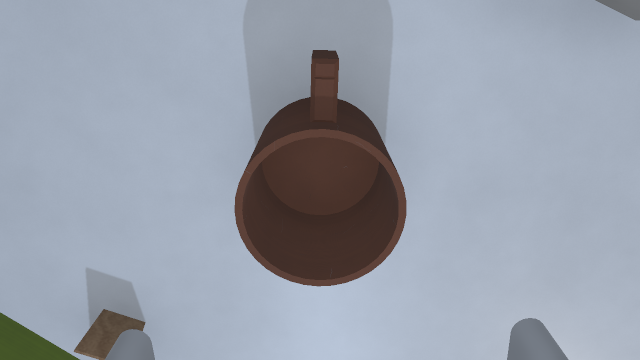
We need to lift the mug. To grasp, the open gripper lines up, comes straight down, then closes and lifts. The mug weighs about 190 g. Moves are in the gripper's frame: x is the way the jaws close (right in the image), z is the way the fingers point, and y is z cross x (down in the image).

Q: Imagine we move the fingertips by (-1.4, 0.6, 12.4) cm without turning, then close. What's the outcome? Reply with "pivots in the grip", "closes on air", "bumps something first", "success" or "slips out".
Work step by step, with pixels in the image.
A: Open fingertips: (213, 190) and (381, 184)
Their height above the table: 5.4 cm
Way in: a finger hits the mug at (396, 219).
Answer: bumps something first

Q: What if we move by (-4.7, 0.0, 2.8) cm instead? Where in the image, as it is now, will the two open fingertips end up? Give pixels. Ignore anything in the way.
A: (33, 293) and (313, 285)

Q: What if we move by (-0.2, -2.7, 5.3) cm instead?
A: (192, 177) and (449, 168)
